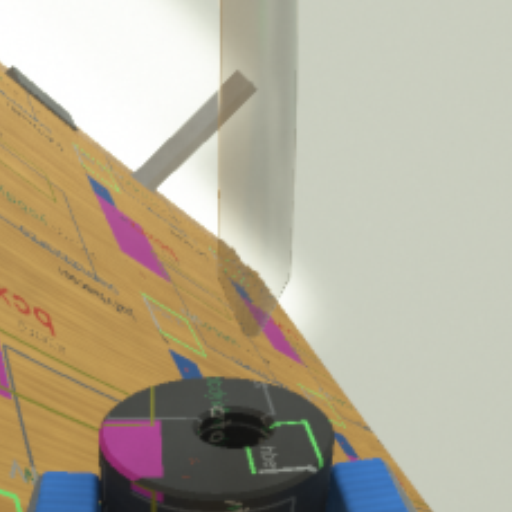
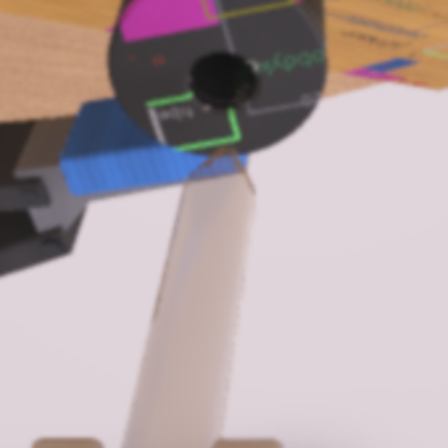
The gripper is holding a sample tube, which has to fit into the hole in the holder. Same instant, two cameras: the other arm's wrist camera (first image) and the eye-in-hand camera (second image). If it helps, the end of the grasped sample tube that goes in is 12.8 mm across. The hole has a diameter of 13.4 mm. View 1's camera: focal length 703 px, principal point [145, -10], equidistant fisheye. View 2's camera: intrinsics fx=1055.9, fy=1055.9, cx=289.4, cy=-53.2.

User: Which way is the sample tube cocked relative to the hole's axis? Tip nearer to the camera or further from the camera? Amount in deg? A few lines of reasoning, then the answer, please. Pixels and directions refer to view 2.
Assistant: If it were straight, the sample tube would be seen about 37° from end-on
It's seen about 38° from end-on
Its tail end leans 38 - 37 = 1° further from the camera, so its tip points nearer to the camera
So: Nearer, 1 deg
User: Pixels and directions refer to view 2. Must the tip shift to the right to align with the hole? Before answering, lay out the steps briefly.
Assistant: Tip at [227, 152], hole at [222, 83]
Gap along the axis ≈ 19.1 mm
Pushed straight in, it lands at [232, 92]
Its miss has a component of 11.2 px to the right
Scale that way ≈ 5.11 px/mm
Offset = 11.2 / 5.11 = 2.2 mm
So: No
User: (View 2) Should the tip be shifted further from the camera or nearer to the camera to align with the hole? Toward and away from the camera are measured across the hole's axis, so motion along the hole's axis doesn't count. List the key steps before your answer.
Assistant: View 2: tip at [227, 152], hole at [222, 83]
View 1: tip at [251, 332], hole at [234, 426]
Let g be the gap along the axis, d the offset away from view 2's camera, and s the offset to the right in view 2
s ≈ 2.2 mm
In view 2 it looks 12.1 mm out along the axis: 0.56 g + 0.83 d - 0.01 s = 12.1
In view 1 it looks 17.1 mm out along the axis: 0.84 g - 0.1 d + 0.53 s = 17.1
Solving: g = 19.2 mm, d = 1.7 mm
So: Nearer
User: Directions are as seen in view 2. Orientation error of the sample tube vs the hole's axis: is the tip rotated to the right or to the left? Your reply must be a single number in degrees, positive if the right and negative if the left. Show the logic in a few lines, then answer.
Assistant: Tip at [227, 152]
50 mm back along its center line: [184, 378]
If it were straight, that would be at [205, 377]
The difference has a component of 21.0 px to the left
At about 7.27 px/mm, that's 21.0 / 7.27 = 2.9 mm
Its tail end leans asin(2.9 / 50) = 3° that way, so its tip points to the right
So: 3
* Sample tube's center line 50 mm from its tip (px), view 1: [258, 52]
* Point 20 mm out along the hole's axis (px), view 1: [238, 332]
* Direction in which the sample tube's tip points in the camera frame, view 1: [0.01, 1.00, 0.01]
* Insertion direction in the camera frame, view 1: [0.00, 1.00, -0.05]
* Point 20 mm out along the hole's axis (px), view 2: [215, 146]
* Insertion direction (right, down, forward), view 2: [0.00, -0.44, 0.90]
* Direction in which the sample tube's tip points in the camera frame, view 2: [0.06, -0.45, 0.89]
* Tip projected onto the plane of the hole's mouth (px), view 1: [246, 421]
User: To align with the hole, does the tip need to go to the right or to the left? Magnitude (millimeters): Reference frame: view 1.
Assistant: Left, 2.2 mm
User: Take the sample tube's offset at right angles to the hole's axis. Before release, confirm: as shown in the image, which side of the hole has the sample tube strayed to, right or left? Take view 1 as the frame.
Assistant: Right
